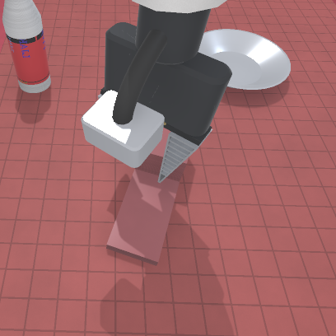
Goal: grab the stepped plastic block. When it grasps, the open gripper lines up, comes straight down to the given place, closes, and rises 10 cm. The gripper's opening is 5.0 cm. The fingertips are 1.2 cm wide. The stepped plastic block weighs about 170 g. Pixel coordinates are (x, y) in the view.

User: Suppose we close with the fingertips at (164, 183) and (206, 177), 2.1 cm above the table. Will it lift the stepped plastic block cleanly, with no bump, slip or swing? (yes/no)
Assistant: no
